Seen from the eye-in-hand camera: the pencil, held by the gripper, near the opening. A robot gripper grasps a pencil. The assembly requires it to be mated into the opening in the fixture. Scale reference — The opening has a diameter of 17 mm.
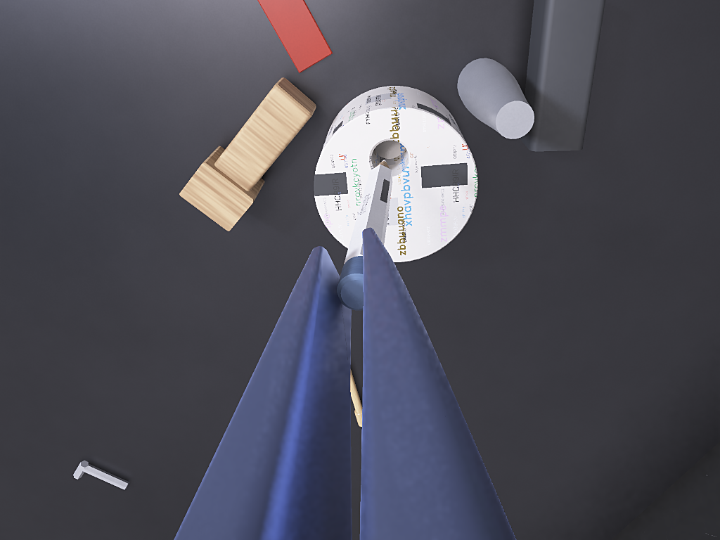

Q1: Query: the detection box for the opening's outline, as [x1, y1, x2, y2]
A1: [371, 140, 408, 177]
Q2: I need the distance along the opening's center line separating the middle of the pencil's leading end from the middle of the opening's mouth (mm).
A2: 32.3
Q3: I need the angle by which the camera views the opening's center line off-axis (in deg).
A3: 17.1
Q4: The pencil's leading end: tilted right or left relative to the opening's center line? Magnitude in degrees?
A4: 3.1° right
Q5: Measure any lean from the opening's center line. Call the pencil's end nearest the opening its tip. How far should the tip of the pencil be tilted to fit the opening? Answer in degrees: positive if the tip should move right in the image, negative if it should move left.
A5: -3.1°
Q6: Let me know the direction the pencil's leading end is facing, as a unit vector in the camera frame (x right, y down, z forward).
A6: [0.10, -0.43, 0.90]
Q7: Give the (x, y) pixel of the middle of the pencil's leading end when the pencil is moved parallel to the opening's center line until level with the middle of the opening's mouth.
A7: (384, 138)
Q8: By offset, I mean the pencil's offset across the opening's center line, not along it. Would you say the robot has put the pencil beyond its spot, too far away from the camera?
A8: No
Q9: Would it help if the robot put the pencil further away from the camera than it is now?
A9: Yes
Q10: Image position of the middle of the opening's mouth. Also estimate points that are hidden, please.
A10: (390, 159)
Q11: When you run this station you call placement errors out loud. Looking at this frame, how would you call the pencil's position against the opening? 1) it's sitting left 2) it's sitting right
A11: 1
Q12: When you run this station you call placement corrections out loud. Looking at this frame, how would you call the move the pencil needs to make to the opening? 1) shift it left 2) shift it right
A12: 2
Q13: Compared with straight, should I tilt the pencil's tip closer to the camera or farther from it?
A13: Closer to the camera.
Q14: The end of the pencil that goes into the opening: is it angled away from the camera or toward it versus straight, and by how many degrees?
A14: Away from the camera, 2.4°
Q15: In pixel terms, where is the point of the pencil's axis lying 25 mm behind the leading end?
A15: (380, 179)
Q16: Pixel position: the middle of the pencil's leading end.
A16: (384, 160)
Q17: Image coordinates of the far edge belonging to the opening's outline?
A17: (390, 177)
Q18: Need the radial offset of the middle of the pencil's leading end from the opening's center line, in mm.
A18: 9.8
